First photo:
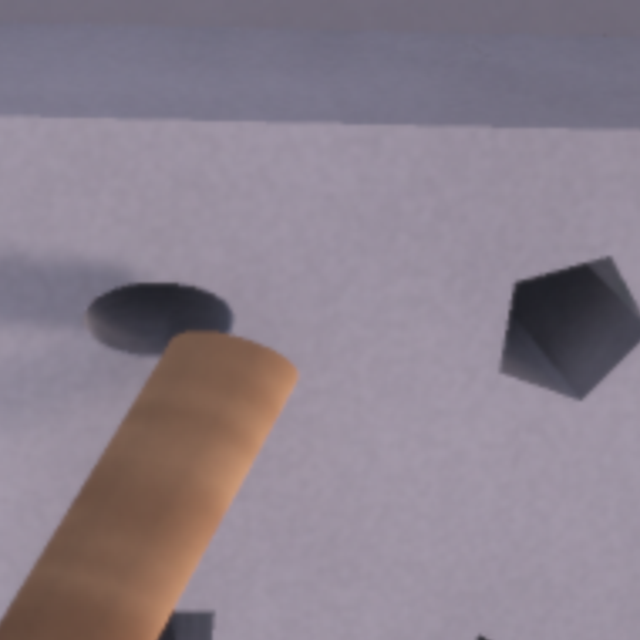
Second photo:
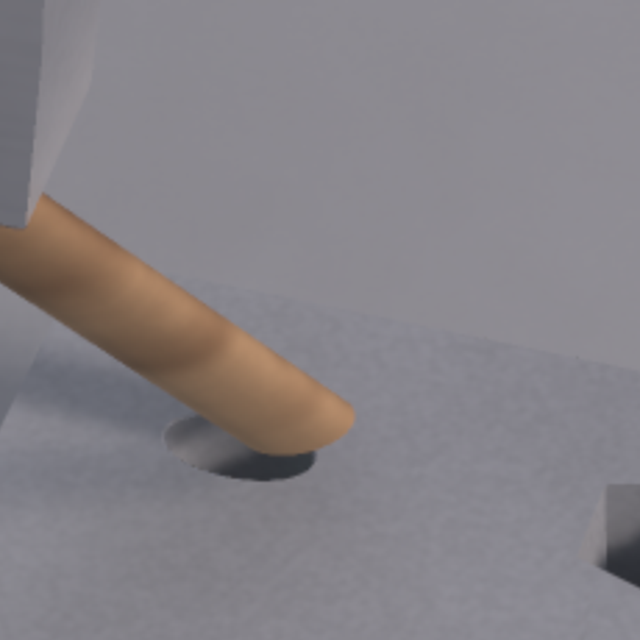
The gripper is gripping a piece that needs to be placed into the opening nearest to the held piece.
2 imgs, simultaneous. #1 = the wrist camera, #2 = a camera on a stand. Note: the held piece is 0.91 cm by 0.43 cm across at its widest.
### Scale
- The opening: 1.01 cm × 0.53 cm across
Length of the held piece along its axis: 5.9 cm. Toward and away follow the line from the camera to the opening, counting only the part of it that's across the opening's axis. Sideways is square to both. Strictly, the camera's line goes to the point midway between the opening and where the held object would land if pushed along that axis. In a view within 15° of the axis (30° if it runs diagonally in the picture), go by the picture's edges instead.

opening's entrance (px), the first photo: [158, 320]
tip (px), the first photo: [236, 354]
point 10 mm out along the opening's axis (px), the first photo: [174, 372]
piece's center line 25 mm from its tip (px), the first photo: [86, 615]
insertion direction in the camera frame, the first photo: [0.00, -0.48, 0.88]
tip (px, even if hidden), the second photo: [303, 427]
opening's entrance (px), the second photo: [238, 446]
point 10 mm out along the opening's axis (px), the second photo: [228, 340]
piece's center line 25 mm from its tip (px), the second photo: [65, 267]
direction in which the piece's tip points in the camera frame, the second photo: [0.46, 0.34, 0.82]
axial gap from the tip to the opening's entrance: 4.1 mm
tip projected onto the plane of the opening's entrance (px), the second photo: [306, 470]
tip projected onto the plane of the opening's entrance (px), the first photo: [228, 333]

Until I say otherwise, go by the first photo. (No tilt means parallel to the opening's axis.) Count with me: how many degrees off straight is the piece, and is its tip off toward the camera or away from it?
11.0 degrees, toward the camera.

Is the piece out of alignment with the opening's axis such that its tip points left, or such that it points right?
right

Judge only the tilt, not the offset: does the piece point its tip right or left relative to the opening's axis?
right

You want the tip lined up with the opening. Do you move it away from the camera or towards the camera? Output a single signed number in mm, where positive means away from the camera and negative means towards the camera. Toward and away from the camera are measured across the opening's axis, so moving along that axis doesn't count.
-2.7

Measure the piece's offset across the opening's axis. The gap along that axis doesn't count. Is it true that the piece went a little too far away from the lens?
Yes

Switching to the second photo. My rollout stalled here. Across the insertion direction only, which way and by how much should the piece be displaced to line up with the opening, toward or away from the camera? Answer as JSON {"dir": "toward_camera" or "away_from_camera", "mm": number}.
{"dir": "away_from_camera", "mm": 2.6}

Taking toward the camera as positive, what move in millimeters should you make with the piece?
-2.6 mm
